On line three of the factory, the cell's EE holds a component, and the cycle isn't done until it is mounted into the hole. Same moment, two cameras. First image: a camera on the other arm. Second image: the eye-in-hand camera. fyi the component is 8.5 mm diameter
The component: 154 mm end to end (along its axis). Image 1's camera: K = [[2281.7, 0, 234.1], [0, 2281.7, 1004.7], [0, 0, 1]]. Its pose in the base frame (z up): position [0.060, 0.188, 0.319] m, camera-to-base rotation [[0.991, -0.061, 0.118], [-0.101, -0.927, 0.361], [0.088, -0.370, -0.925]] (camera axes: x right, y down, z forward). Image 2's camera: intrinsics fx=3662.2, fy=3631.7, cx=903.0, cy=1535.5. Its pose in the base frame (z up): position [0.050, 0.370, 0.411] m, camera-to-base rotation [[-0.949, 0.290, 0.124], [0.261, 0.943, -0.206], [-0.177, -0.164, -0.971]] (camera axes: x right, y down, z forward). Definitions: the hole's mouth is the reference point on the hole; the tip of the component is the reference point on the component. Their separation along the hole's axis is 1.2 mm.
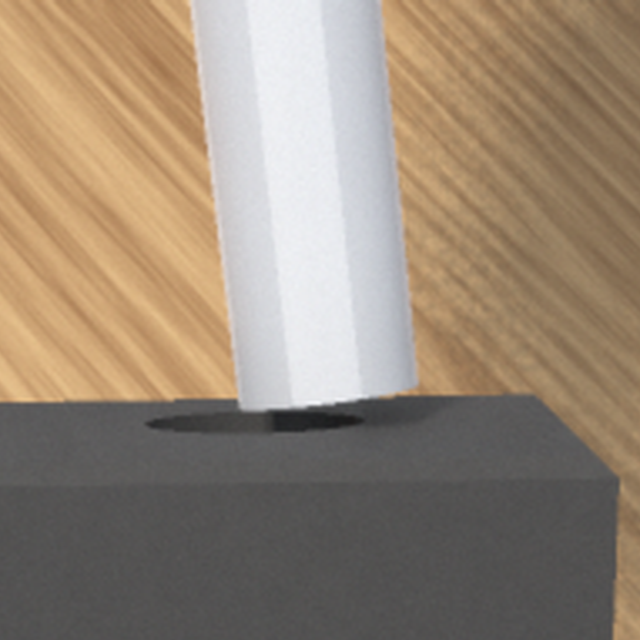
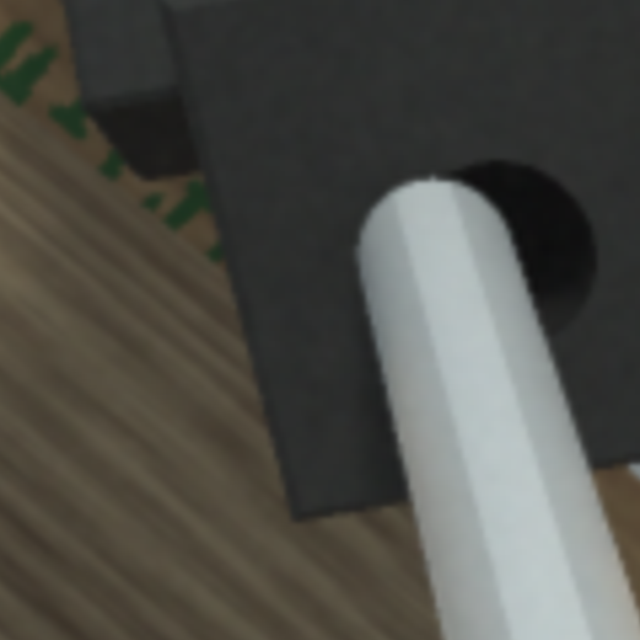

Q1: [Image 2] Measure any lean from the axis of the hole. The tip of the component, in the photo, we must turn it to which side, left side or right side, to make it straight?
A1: right
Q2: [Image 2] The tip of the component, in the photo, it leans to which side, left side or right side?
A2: left
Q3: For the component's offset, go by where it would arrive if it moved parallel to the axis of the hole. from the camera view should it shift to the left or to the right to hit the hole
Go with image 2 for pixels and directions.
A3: to the right
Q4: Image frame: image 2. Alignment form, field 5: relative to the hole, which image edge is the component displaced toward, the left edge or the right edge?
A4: Left edge
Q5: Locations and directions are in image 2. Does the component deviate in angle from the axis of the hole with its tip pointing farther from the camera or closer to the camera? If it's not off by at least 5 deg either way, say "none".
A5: none
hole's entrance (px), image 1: (254, 422)
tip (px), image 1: (328, 396)
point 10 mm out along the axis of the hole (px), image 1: (251, 201)
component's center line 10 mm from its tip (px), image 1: (304, 173)
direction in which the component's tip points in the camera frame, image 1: [0.13, 0.94, 0.32]
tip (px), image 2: (435, 257)
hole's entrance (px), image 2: (502, 256)
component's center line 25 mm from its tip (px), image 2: (479, 410)
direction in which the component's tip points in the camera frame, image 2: [-0.19, -0.59, 0.79]
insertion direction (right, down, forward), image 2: [-0.08, -0.60, 0.80]
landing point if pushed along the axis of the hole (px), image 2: (436, 250)
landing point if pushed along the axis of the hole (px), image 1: (328, 422)
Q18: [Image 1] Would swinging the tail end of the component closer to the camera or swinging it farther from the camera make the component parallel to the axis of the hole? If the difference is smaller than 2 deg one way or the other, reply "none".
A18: none
